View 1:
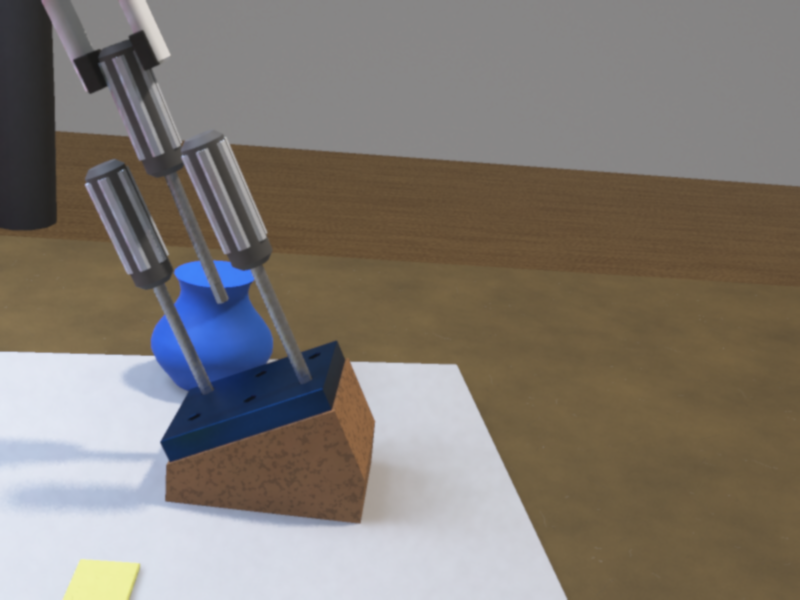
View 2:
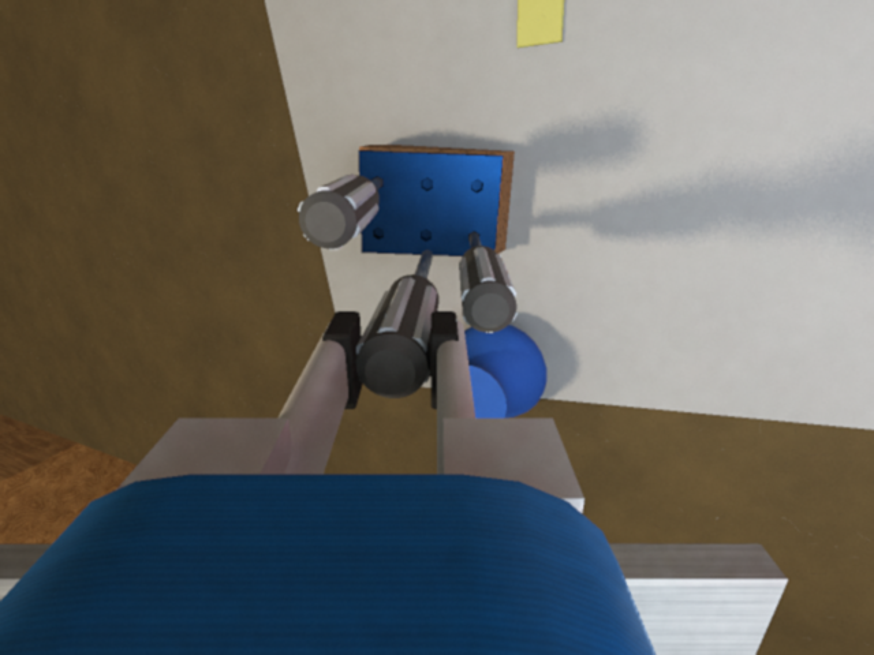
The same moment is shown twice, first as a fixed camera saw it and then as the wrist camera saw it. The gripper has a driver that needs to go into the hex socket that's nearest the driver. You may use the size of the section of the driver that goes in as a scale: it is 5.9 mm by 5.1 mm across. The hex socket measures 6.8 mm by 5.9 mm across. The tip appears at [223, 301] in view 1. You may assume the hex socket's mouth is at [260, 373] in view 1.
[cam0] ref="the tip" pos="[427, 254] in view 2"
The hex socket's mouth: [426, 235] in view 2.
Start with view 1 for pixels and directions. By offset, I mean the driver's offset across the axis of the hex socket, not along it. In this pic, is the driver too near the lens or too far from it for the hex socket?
Too far
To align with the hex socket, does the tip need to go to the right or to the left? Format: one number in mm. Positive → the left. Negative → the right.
-2.0
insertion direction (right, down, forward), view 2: [0.02, -0.40, 0.92]
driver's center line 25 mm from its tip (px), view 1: [203, 252]
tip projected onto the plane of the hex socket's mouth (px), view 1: [256, 374]
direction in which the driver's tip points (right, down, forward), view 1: [0.32, 0.89, 0.31]
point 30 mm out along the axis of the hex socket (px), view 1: [235, 317]
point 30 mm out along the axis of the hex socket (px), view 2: [423, 247]
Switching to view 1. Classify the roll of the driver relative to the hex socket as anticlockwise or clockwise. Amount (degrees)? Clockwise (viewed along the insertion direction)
Unclear from this view: probably between 12° clockwise and 20° anticlockwise. A closer look or another angle would help.
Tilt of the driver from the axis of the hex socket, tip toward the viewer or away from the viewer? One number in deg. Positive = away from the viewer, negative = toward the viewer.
1
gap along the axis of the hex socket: 39.0 mm
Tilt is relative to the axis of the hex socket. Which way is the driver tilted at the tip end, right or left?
Left
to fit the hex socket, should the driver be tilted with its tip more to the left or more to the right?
right
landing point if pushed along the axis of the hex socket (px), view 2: [430, 237]
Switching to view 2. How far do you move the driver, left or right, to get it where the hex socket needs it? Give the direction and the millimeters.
2.5 mm left
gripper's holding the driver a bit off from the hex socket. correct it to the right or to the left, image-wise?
to the left
